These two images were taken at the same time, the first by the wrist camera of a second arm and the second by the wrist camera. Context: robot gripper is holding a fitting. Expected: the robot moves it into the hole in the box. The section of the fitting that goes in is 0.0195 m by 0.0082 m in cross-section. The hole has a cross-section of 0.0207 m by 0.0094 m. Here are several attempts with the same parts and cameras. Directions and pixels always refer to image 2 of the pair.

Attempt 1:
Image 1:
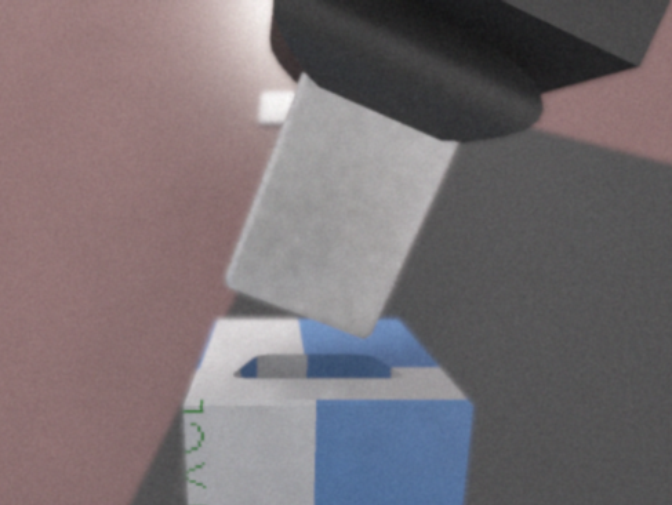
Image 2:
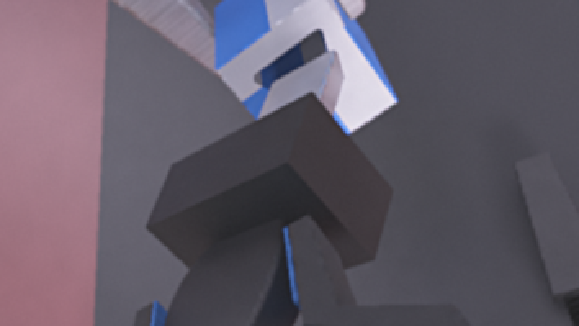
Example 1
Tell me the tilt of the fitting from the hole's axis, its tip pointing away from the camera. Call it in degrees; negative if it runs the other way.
-9
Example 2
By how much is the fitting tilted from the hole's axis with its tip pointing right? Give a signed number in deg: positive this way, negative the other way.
20
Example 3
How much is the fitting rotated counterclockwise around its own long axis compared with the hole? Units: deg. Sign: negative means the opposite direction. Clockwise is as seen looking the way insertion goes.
2
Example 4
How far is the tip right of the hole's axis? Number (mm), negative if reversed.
3
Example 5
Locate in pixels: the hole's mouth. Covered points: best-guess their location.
(295, 66)
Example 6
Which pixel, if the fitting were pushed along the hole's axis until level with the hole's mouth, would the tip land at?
(309, 67)
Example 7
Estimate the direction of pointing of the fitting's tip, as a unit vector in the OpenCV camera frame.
[0.29, -0.71, 0.64]

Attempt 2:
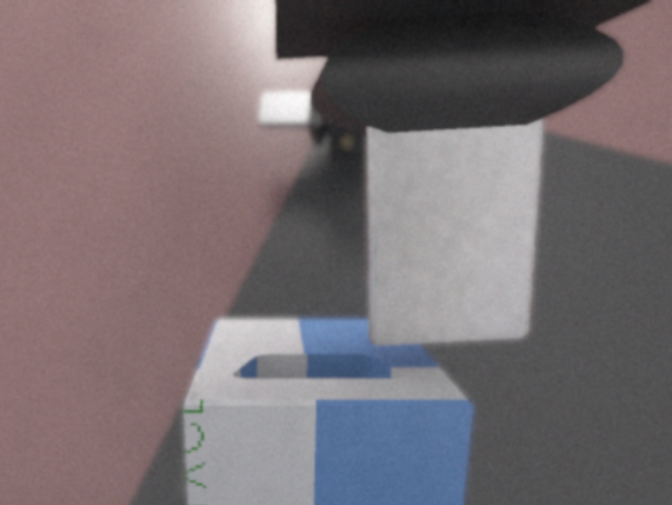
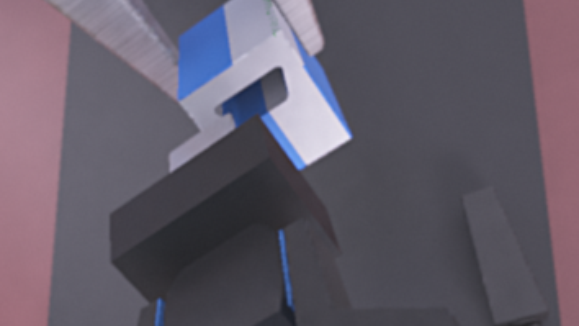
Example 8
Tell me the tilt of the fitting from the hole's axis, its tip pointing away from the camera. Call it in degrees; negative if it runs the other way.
1
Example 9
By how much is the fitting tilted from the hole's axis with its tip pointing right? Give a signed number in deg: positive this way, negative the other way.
-3
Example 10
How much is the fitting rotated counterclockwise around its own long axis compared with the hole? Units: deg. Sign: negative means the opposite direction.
0
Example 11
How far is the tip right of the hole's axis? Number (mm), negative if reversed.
-14
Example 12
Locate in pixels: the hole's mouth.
(255, 100)
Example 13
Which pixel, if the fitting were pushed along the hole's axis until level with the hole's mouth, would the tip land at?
(207, 137)
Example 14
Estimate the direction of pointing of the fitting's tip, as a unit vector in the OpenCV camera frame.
[-0.07, -0.51, 0.86]
